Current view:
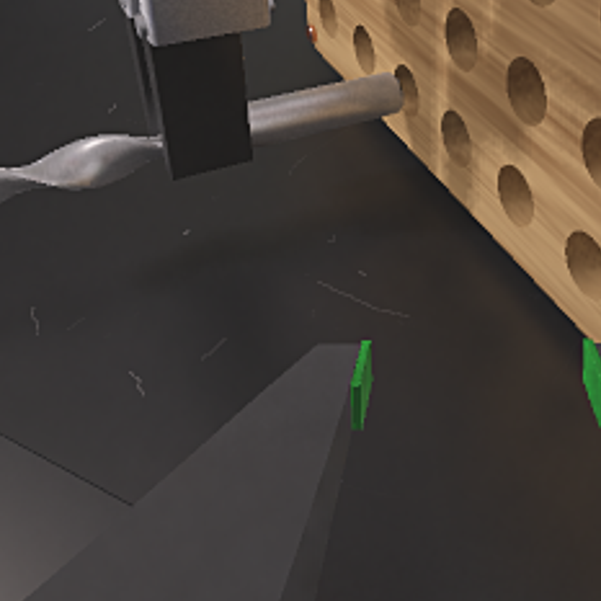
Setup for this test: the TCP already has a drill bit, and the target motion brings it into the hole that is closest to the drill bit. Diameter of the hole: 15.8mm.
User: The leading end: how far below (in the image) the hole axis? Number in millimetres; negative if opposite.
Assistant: 0
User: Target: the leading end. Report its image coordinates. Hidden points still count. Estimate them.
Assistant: [396, 91]
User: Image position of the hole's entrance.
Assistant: [406, 91]
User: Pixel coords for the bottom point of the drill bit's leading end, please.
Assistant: [400, 108]
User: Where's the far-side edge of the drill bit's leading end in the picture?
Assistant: [389, 93]
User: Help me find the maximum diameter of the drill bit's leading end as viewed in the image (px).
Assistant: 34 px
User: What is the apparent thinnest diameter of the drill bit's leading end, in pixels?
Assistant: 13 px
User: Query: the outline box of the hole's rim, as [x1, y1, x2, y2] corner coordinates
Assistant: [394, 63, 419, 117]
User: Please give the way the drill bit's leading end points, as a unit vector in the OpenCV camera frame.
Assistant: [0.85, -0.26, 0.45]
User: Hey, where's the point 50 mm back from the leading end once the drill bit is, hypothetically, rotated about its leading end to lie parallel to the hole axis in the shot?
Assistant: [222, 132]
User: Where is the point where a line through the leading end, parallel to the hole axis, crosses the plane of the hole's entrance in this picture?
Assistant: [405, 89]
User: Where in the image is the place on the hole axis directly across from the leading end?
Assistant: [397, 93]
